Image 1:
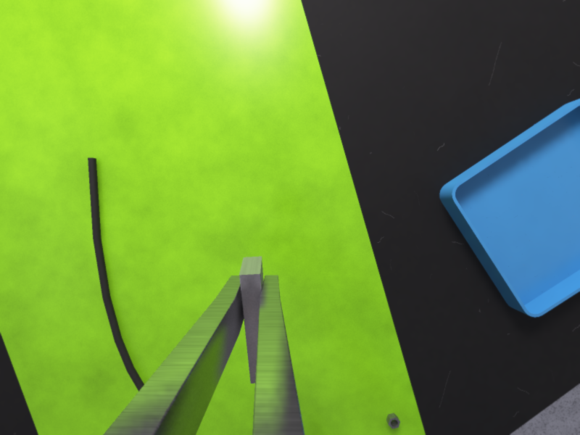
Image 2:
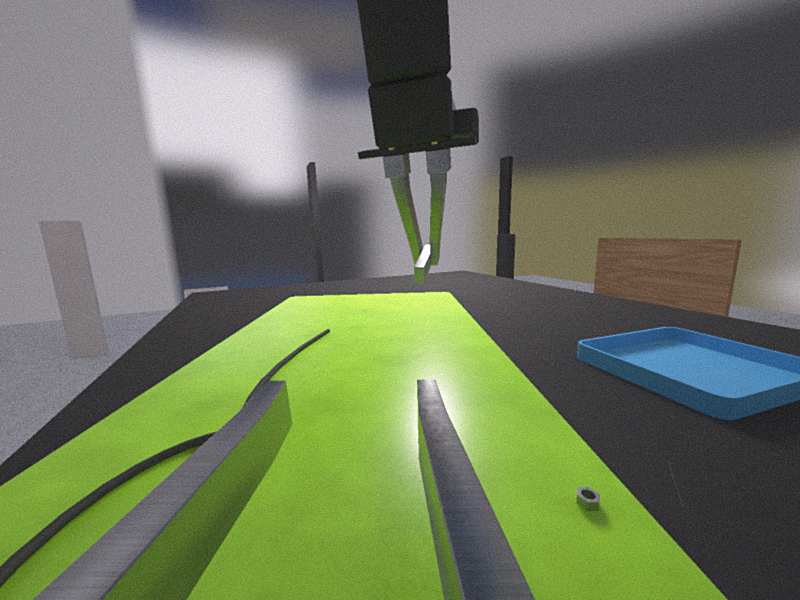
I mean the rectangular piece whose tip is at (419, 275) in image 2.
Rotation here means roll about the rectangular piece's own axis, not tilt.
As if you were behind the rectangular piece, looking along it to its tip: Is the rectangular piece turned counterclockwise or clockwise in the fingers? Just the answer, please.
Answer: Counterclockwise

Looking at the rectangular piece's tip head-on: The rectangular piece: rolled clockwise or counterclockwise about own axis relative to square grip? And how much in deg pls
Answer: Clockwise, 5.5 degrees

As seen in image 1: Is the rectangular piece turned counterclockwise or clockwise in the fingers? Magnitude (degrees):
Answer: Counterclockwise, 5.5 degrees

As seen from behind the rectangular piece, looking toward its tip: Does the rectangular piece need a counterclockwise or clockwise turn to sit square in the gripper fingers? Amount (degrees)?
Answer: Clockwise, 5.5 degrees
